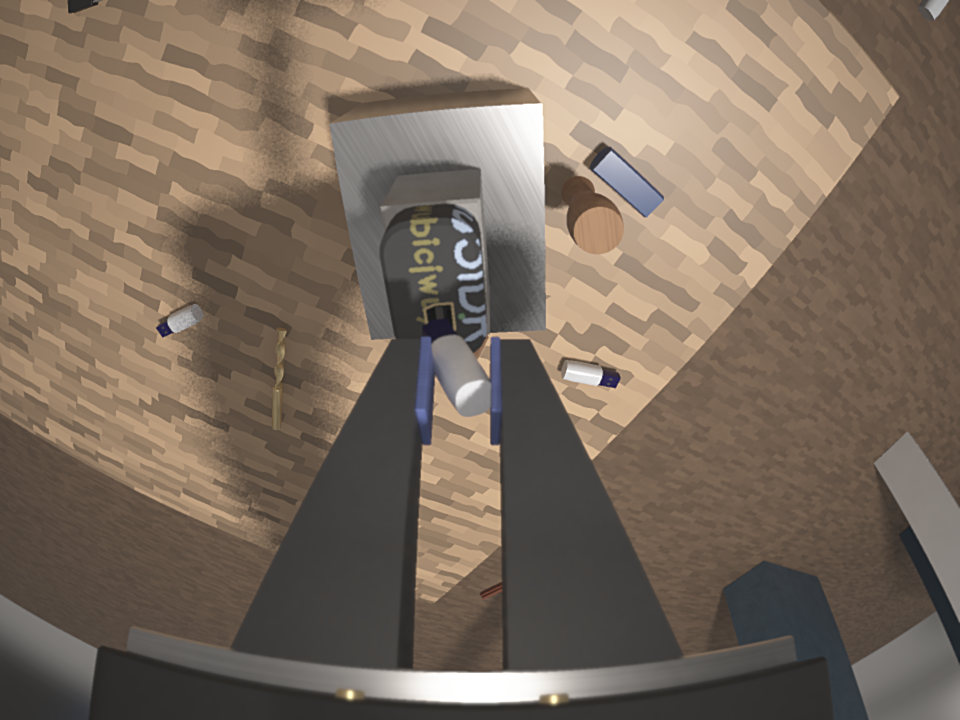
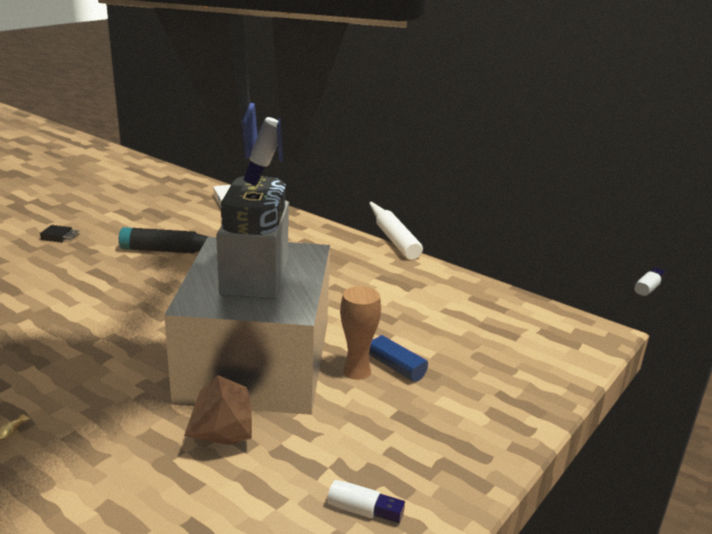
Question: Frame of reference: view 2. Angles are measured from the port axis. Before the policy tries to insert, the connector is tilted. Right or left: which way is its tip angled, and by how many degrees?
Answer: Left, 21 degrees

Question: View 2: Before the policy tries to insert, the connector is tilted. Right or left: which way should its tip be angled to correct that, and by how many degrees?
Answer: Right, 21 degrees

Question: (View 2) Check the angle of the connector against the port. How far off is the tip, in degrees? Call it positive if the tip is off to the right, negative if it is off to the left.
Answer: -21°

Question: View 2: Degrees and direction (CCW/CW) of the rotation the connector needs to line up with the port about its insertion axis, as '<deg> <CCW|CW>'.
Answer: 4 CCW

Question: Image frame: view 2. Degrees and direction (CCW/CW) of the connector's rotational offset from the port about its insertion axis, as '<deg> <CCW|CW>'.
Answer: 4 CW

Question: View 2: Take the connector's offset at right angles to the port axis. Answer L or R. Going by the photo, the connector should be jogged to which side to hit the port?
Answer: R

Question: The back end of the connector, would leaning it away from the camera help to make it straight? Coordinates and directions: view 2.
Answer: Yes

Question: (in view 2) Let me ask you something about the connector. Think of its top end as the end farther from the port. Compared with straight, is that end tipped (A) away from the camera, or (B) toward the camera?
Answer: B
